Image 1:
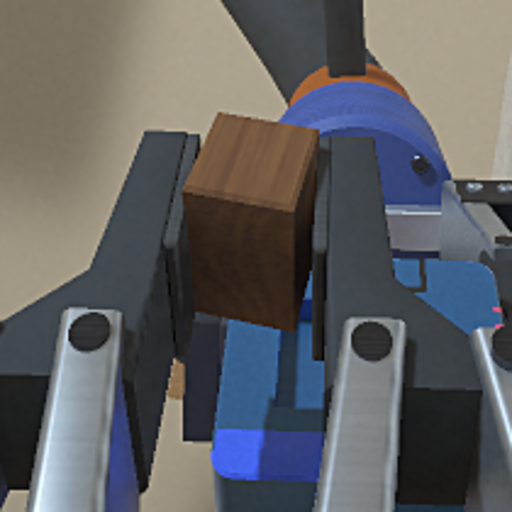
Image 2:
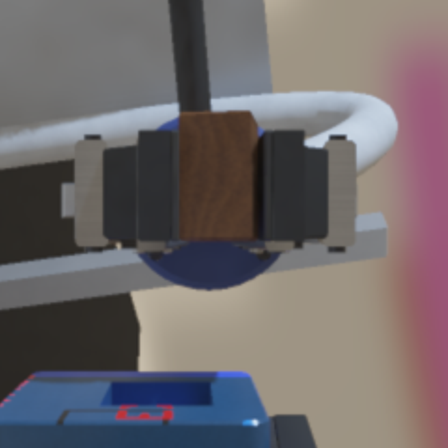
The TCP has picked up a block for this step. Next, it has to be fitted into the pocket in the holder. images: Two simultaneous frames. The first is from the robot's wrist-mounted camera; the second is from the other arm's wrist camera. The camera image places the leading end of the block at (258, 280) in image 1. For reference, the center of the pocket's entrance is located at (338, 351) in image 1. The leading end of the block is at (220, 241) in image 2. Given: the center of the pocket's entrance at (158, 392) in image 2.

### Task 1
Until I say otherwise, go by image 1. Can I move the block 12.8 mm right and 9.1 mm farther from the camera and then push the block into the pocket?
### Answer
Not yet. Swing the block's rear end 2° farther from the camera, pivoting on its tip. Turn it 11° counterclockwise, as seen from its rear end. Then make that move, and slide it straight in.
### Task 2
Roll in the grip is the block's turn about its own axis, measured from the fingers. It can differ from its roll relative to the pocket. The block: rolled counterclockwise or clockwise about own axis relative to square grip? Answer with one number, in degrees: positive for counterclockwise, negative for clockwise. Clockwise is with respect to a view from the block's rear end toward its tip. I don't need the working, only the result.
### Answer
-11
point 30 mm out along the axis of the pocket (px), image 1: (342, 229)
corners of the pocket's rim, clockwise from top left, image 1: (282, 298), (396, 301), (402, 411), (274, 407)
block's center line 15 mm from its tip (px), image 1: (255, 211)
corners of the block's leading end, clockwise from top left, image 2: (181, 240), (248, 240), (255, 241), (194, 241)
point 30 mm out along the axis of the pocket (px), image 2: (158, 239)
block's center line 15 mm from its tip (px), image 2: (219, 169)
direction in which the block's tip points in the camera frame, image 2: [0.00, 1.00, -0.01]
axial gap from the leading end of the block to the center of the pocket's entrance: 29.5 mm
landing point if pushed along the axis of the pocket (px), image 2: (219, 382)
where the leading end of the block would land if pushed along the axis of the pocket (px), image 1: (262, 403)
